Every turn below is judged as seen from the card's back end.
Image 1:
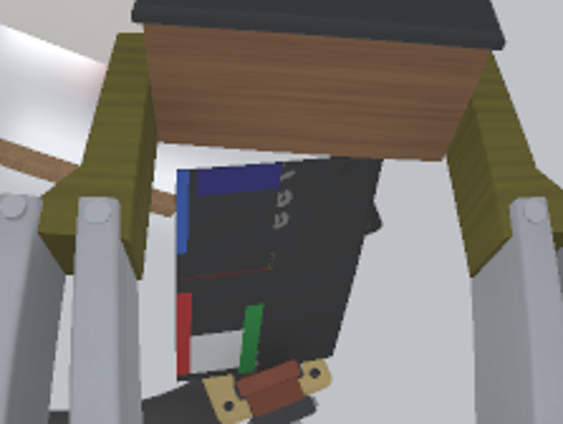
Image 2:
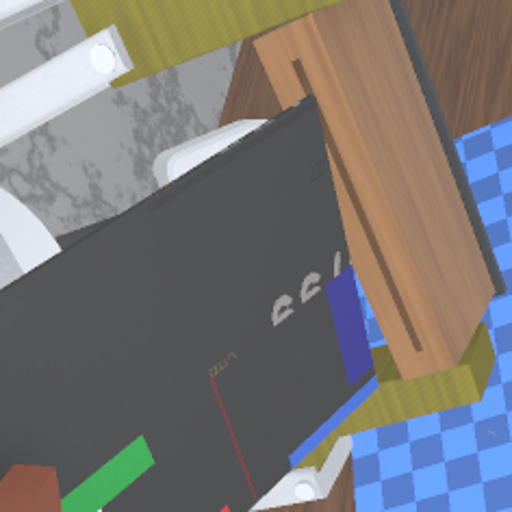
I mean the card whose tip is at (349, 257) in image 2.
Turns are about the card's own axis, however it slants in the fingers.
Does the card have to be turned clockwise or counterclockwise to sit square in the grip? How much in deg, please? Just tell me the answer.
clockwise, 14 degrees
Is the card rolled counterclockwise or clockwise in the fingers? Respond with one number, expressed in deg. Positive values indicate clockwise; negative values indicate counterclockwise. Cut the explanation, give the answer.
-14
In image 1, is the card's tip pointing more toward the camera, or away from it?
toward
